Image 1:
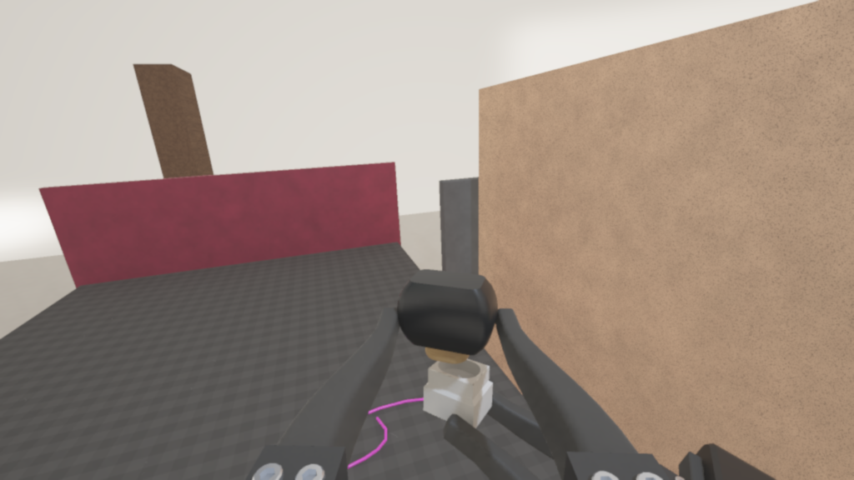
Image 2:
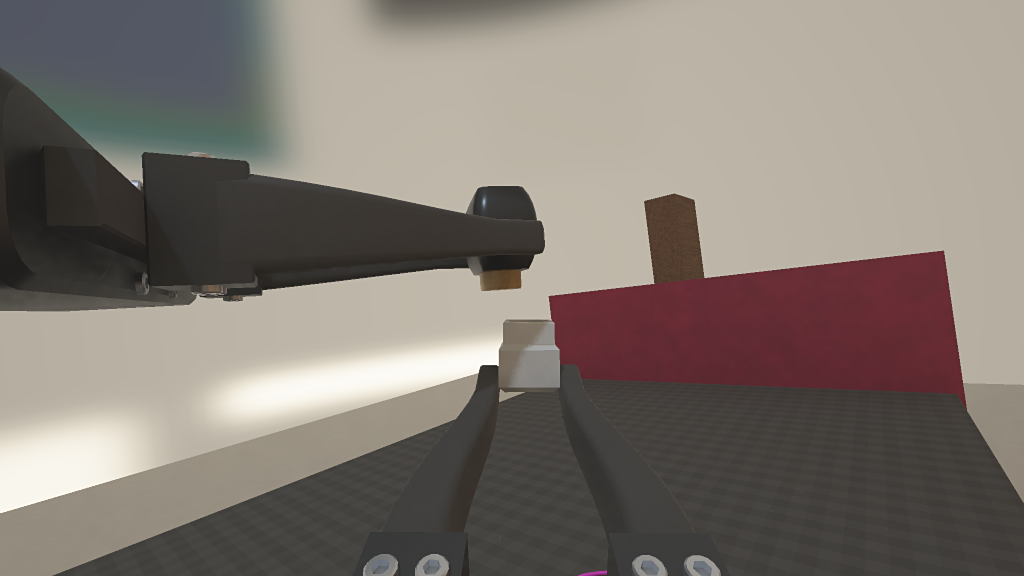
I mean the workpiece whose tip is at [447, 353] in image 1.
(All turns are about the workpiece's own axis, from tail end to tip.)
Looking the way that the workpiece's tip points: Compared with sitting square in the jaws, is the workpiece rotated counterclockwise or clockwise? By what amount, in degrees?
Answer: clockwise, 17.1°

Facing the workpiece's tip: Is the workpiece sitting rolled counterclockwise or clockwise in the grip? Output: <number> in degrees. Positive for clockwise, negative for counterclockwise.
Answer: -17.1

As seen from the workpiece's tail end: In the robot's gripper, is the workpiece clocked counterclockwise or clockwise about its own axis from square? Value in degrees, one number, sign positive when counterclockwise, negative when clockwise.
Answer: -17.1

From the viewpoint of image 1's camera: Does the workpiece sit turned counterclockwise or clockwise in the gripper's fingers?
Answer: clockwise
